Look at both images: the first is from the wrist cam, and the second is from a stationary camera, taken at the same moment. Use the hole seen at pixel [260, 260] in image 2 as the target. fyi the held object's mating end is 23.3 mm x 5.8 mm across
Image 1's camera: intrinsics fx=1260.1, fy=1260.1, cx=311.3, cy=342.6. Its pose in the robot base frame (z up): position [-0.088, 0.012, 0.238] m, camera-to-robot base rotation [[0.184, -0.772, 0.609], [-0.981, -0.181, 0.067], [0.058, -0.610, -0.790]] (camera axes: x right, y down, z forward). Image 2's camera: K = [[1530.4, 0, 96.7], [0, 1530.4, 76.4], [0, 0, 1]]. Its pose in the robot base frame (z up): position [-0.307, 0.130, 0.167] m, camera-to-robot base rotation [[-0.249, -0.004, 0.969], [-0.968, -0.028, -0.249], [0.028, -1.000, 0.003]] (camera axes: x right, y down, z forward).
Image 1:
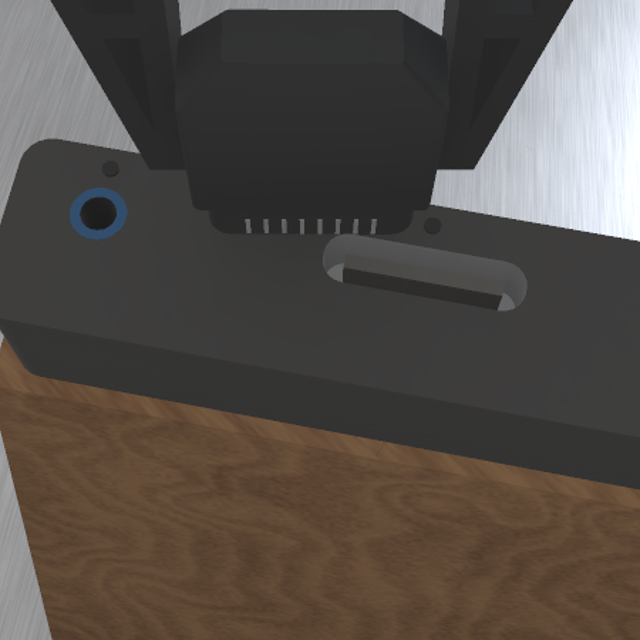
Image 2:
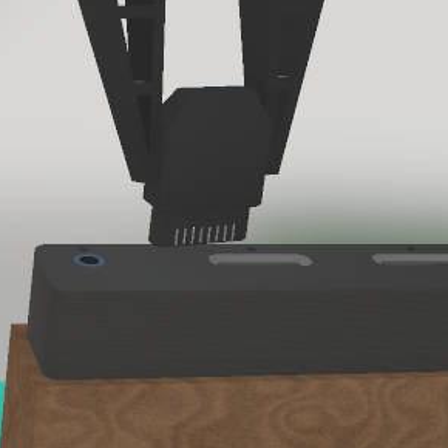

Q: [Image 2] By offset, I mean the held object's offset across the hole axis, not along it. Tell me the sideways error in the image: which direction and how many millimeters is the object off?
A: Left, 14 mm

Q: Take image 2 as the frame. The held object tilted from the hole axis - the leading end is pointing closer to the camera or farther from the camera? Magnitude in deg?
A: 1 degree closer

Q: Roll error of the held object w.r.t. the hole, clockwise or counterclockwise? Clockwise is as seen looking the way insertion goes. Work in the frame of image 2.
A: counterclockwise

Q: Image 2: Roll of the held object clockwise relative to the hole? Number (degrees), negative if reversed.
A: -11

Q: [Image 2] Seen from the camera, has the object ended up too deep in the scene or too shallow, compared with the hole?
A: Too shallow

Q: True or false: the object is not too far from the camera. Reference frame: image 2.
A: True

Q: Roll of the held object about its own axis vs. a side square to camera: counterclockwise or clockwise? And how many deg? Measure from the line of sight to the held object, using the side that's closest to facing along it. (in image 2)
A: 31 degrees counterclockwise

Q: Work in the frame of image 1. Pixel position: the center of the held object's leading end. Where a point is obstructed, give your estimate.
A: [310, 212]

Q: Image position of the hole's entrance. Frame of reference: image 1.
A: [424, 271]

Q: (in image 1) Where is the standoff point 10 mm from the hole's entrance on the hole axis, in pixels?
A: [432, 234]

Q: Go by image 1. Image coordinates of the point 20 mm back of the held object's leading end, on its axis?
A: [311, 119]

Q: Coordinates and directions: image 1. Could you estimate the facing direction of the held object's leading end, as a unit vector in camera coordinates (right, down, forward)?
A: [0.00, 0.36, 0.93]

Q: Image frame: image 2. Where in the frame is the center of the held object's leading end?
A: [197, 239]

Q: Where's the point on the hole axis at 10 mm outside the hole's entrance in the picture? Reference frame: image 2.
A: [266, 217]

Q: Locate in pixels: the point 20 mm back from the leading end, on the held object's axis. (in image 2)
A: [208, 152]

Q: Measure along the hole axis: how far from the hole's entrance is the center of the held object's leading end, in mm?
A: 3 mm

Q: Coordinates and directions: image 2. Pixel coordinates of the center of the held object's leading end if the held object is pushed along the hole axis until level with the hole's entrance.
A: [195, 254]

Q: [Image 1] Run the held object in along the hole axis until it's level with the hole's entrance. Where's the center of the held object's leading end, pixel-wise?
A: [310, 225]

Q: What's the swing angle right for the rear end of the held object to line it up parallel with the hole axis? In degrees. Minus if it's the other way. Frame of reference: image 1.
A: 0

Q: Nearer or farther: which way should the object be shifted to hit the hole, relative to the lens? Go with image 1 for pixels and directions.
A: Nearer

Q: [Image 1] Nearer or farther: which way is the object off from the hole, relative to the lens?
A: Farther
